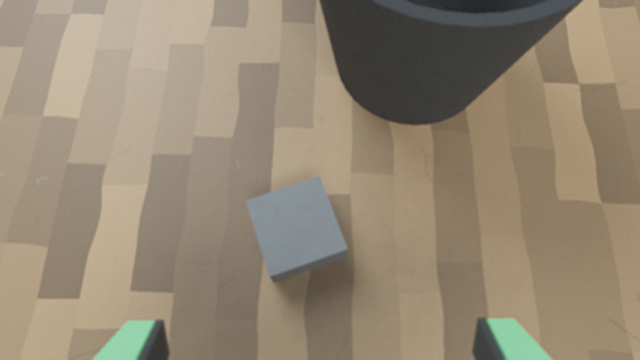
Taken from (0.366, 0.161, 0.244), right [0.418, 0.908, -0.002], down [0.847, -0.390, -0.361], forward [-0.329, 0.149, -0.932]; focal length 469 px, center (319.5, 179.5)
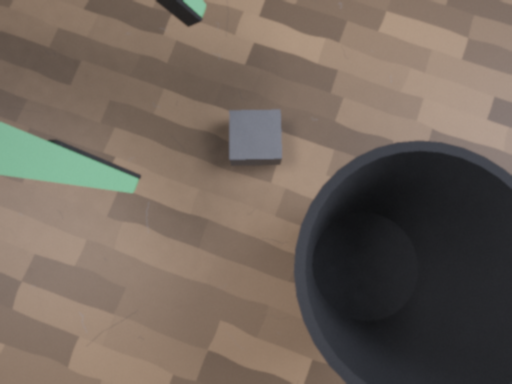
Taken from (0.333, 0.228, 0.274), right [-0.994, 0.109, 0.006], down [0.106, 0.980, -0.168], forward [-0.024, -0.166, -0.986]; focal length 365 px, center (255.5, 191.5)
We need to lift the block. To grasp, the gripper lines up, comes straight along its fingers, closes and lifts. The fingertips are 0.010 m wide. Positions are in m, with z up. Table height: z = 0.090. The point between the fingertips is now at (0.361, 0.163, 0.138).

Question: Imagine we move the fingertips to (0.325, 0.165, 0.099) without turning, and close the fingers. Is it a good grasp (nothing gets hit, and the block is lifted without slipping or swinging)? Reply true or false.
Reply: true

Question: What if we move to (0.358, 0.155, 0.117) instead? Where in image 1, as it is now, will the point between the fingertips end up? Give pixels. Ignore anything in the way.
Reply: (288, 343)

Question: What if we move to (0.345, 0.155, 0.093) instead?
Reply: (276, 305)
